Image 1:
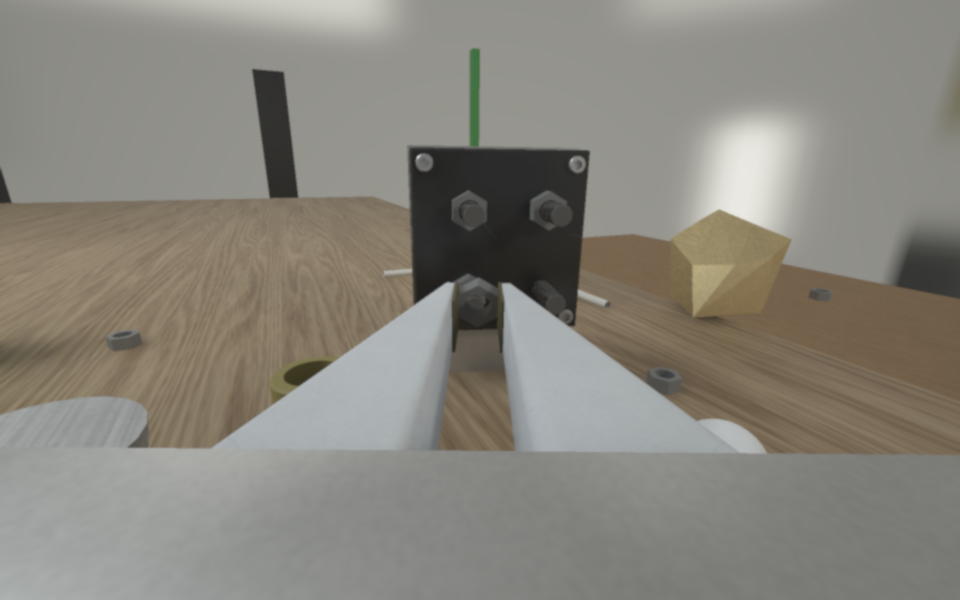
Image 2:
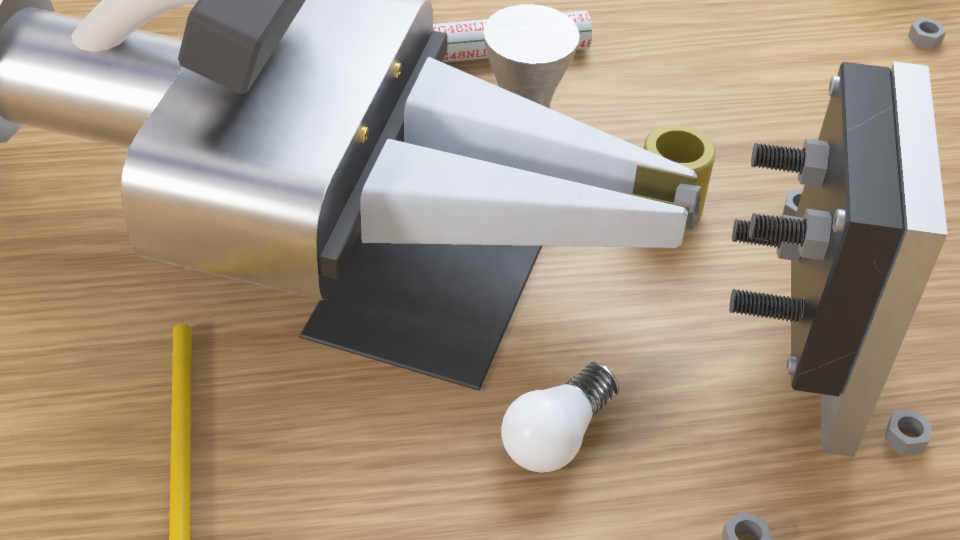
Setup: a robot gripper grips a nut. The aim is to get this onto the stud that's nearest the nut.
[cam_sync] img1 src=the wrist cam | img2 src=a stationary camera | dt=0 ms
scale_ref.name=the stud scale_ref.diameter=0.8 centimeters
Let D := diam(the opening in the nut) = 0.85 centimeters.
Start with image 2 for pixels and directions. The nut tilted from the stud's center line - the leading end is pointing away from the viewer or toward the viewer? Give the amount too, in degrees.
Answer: 12 degrees toward
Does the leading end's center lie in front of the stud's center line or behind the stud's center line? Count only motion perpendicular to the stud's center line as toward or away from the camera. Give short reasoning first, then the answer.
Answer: Image 2: leading end at (697, 207), stud at (733, 230)
Image 1: leading end at (478, 297), stud at (473, 307)
Let g be the gap along the axis, d the offset away from image 2's camera, and s the offset downward in image 2
s ≈ -5.5 mm
In image 2 it looks 12.6 mm out along the axis: 0.99 g + 0.1 d = 12.6
In image 1 it looks 2.6 mm across the axis (right is positive): -0.9 d + 0.44 s = 2.6
Solving: g = 13.3 mm, d = -5.6 mm
=> In front
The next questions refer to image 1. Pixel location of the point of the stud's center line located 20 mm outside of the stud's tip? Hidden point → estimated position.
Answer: (480, 327)
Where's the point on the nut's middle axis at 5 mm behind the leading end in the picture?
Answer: (477, 304)
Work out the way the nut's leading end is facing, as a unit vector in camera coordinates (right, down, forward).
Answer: [0.04, -0.42, 0.91]
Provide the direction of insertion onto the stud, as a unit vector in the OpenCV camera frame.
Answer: [-0.12, -0.30, 0.95]
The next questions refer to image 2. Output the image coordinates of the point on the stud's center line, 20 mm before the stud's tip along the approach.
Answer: (672, 221)
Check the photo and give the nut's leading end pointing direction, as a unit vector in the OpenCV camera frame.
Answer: [0.95, 0.16, -0.27]
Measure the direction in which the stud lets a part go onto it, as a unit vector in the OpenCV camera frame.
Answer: [0.99, 0.14, -0.07]
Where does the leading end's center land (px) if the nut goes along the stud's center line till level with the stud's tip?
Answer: (738, 213)
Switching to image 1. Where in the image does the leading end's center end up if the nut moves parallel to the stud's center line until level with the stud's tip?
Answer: (474, 286)
